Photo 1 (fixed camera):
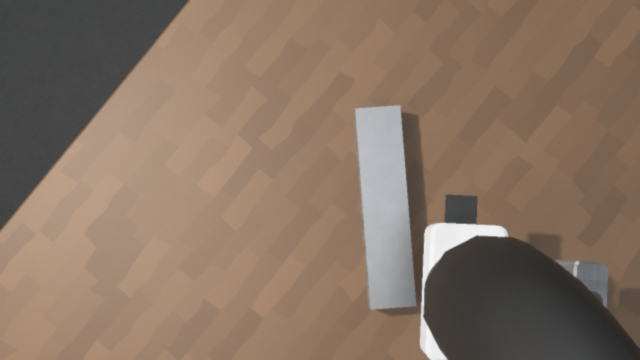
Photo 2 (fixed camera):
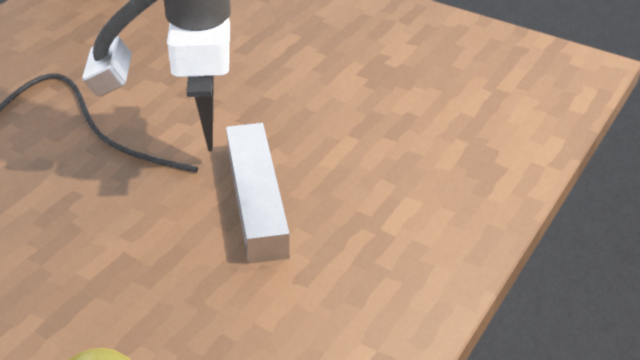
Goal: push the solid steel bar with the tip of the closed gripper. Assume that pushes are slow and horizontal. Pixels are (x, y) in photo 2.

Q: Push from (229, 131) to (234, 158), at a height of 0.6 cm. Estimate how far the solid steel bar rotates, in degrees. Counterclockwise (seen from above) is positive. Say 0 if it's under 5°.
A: 0
